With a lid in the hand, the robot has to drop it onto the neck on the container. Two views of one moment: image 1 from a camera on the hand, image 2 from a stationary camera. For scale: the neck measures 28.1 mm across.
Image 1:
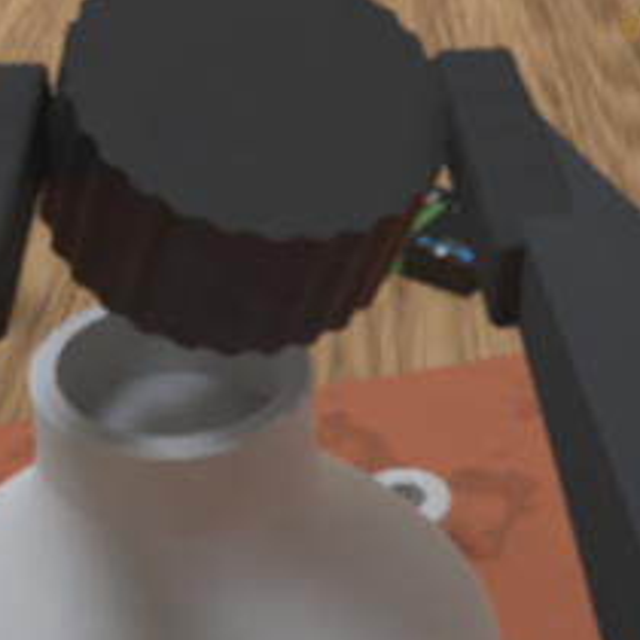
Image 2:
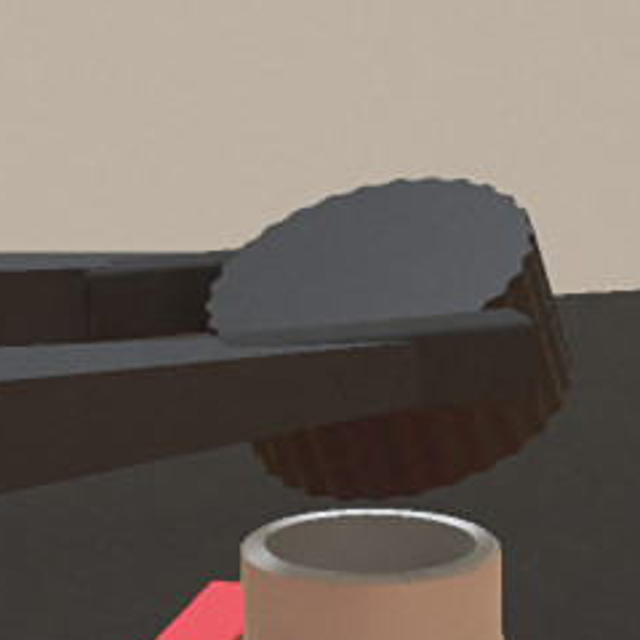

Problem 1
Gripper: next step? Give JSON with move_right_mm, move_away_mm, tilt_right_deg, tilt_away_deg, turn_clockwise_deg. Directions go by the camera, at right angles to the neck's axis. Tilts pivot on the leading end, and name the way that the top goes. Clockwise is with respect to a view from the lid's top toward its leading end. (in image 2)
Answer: {"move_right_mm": -4.6, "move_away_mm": 3.9, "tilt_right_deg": 14, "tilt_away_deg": 20, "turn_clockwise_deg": 0}
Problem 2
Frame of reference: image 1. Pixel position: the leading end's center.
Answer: (219,202)
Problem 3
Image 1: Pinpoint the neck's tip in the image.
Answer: (171,364)
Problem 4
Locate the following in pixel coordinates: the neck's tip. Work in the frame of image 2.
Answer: (369,542)
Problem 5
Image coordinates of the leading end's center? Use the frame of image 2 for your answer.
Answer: (410,400)
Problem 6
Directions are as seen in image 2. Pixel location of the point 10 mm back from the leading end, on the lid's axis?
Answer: (385,323)
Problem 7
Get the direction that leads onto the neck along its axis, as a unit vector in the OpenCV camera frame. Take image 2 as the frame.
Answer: [0.05, 0.99, 0.15]
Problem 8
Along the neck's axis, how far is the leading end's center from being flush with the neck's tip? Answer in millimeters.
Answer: 16.8 mm
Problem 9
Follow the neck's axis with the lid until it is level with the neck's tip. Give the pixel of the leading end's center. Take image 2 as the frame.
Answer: (413,552)
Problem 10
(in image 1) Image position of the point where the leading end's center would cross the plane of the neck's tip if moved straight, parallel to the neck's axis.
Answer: (224,345)
